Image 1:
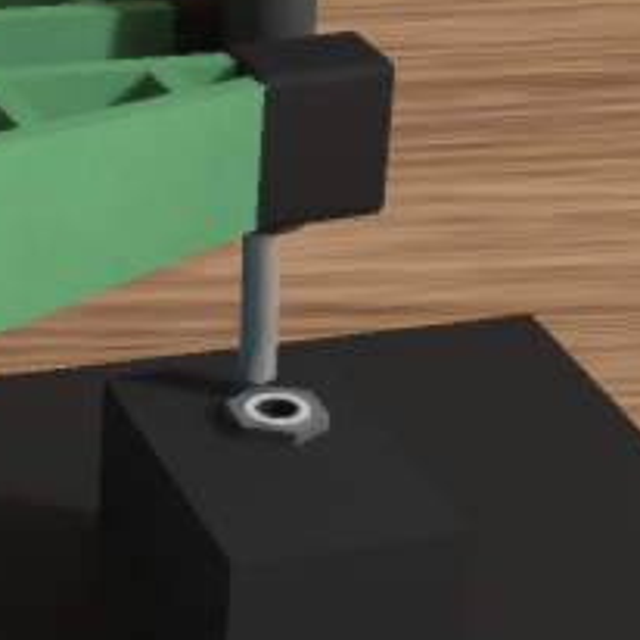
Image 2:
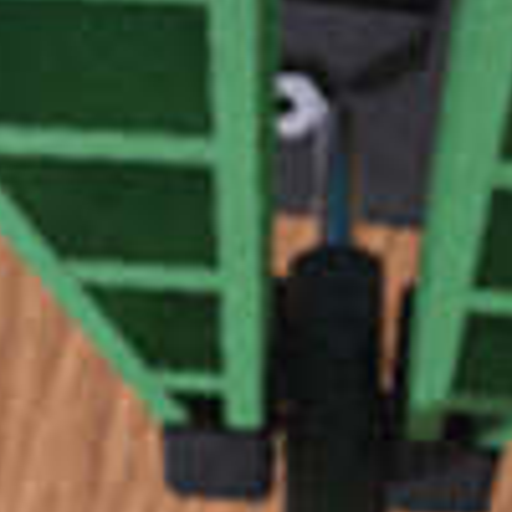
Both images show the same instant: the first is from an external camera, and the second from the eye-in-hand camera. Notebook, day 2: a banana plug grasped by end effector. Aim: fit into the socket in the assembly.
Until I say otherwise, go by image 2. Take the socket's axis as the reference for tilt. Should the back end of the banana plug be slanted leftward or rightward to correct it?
It should be slanted leftward.
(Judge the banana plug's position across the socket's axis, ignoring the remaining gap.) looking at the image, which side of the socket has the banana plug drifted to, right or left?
right
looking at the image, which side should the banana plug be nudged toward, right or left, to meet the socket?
left
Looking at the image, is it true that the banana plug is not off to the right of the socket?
No
